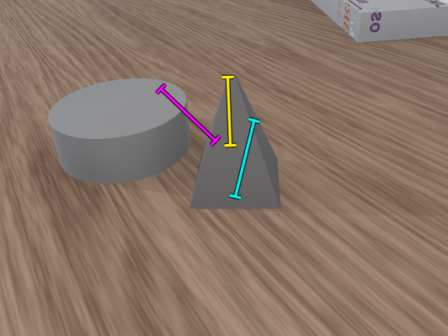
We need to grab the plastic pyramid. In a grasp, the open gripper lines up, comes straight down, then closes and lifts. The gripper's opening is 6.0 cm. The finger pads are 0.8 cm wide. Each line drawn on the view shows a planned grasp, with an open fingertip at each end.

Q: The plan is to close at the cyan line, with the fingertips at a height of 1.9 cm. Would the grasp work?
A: Yes
